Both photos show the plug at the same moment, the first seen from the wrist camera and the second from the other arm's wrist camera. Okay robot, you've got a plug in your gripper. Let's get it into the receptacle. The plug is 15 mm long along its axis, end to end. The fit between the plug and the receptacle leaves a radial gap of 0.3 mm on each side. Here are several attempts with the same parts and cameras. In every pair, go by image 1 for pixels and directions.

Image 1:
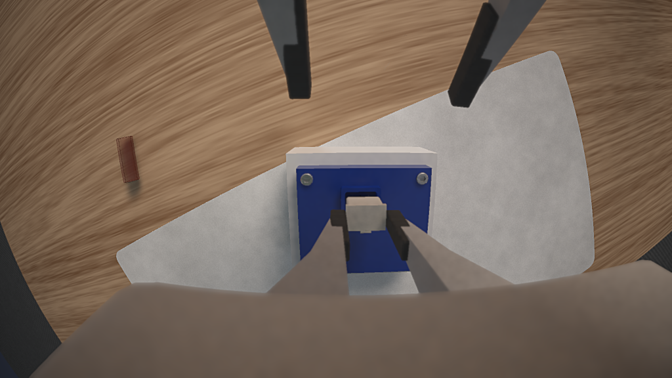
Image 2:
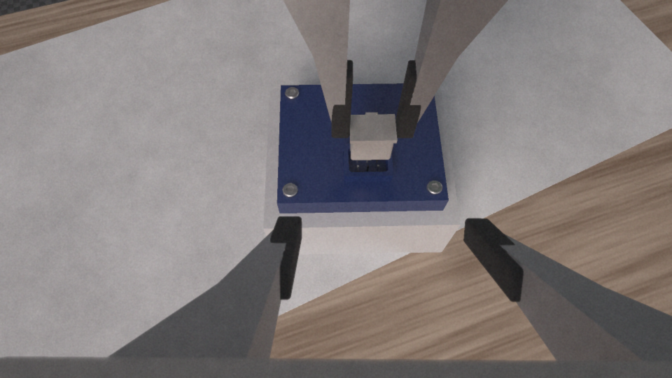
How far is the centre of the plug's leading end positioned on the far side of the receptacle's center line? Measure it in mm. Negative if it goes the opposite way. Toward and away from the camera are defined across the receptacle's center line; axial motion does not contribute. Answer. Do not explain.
-0.3
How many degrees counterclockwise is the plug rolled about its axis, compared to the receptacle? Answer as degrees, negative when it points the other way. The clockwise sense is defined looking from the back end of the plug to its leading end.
0.0
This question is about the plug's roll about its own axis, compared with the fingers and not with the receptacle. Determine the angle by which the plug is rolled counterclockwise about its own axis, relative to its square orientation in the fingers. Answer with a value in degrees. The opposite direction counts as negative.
1.3
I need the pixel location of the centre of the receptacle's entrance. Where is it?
(361, 202)

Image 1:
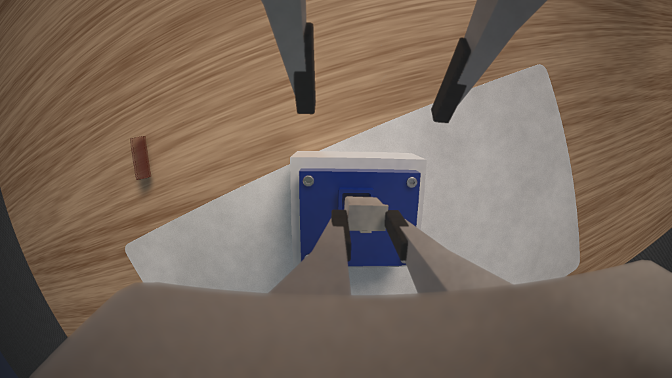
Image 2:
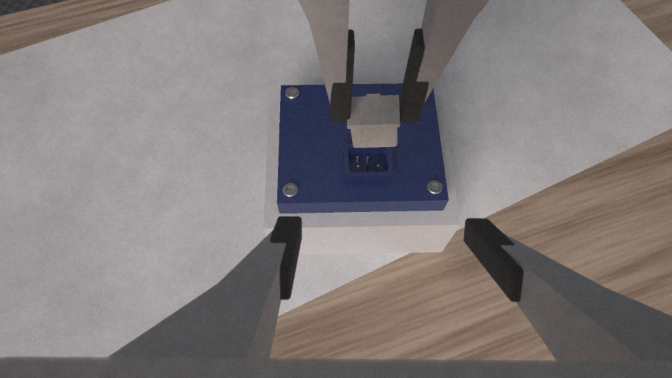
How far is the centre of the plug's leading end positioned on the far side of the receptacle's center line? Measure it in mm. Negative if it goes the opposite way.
-5.1
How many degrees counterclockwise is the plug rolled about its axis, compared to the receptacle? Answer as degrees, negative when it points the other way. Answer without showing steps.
-3.0
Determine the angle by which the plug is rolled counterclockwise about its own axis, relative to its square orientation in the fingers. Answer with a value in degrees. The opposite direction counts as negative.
-3.1
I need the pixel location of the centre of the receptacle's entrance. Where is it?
(356, 202)

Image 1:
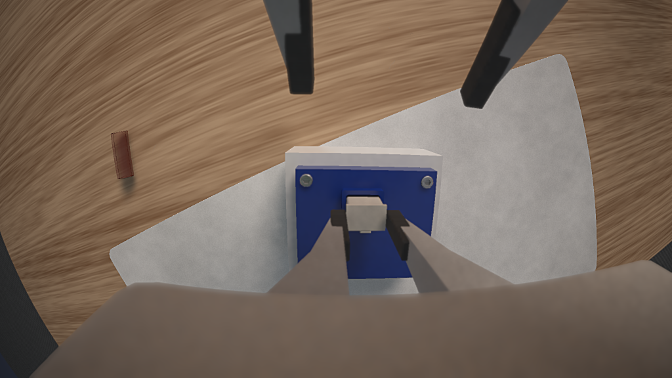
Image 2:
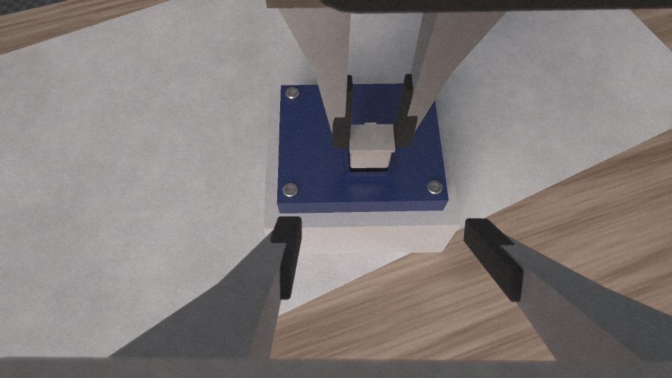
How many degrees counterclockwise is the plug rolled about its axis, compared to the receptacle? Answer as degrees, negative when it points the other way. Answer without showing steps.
0.0
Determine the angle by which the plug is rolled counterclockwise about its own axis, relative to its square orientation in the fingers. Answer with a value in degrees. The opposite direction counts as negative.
0.0
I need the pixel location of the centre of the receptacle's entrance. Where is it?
(362, 206)
